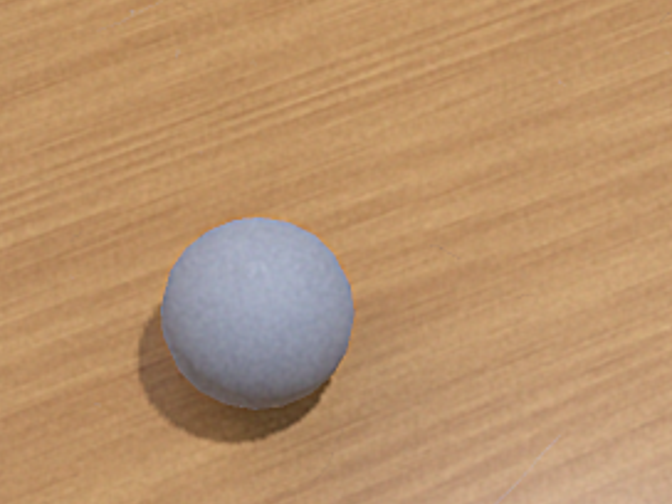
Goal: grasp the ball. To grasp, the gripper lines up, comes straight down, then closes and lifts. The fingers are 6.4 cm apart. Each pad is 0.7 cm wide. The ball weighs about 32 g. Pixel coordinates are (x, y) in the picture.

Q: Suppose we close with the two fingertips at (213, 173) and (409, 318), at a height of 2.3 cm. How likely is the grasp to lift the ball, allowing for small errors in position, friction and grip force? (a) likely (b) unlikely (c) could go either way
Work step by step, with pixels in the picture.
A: Way in: clear.
The fingers overlap it by 1.4 cm from their tips.
They only catch its edge, so the first finger pushes it aside.
Answer: b
